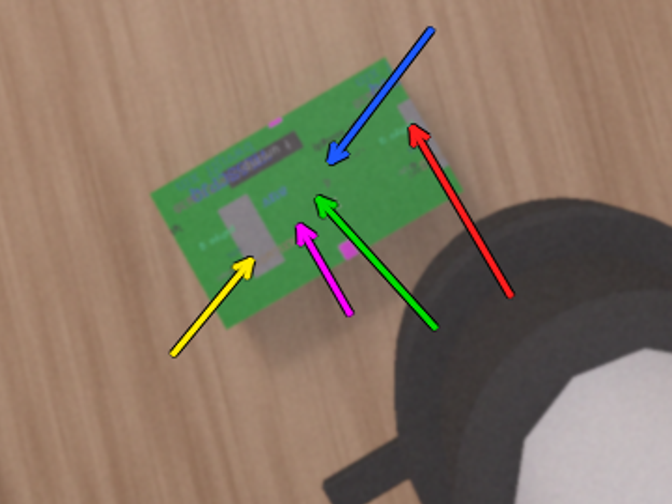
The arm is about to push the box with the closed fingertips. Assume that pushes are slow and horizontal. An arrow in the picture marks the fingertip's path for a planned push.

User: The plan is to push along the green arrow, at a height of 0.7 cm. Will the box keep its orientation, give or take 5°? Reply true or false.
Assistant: true
